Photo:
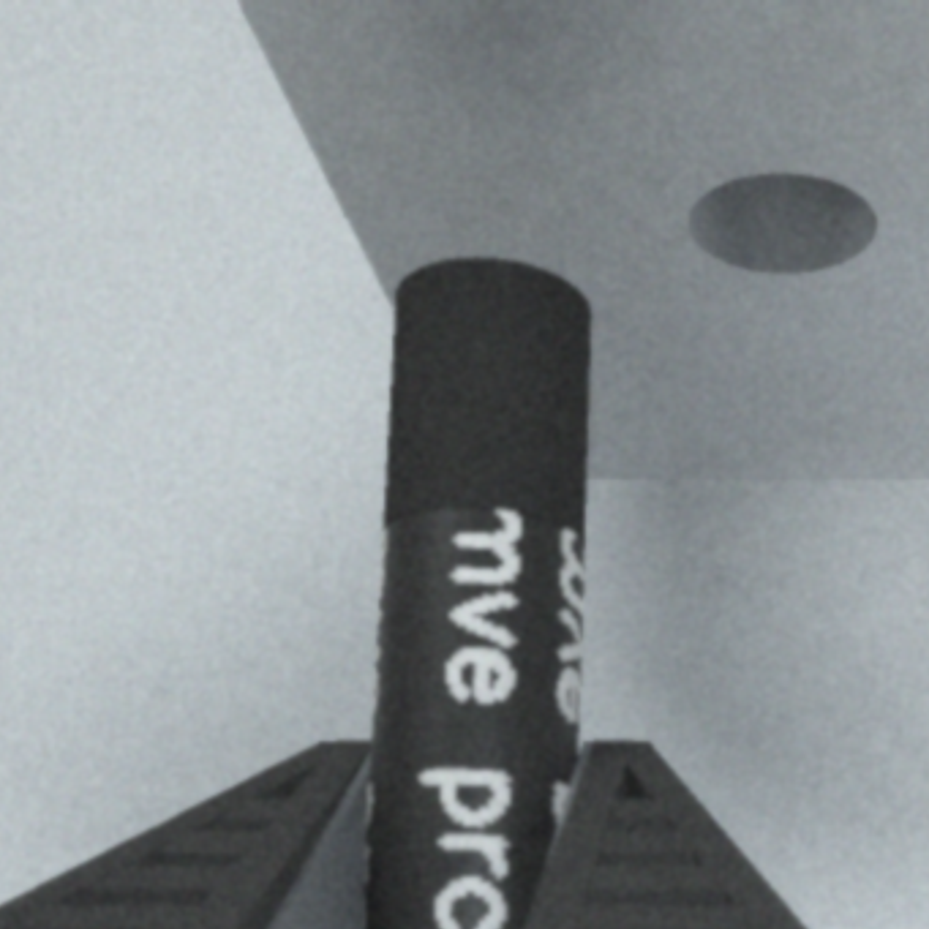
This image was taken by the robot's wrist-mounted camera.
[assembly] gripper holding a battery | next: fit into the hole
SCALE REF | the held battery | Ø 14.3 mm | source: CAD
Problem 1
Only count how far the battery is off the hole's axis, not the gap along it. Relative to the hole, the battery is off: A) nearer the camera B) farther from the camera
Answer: A

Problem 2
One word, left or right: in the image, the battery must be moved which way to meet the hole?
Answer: right
